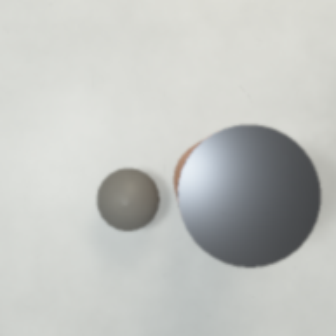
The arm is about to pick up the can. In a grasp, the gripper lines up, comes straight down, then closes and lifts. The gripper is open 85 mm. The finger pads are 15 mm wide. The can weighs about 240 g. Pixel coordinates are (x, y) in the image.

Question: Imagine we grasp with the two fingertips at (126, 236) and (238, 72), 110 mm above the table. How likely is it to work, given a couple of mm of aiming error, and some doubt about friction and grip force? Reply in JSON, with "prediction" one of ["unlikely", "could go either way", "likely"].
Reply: {"prediction": "unlikely"}
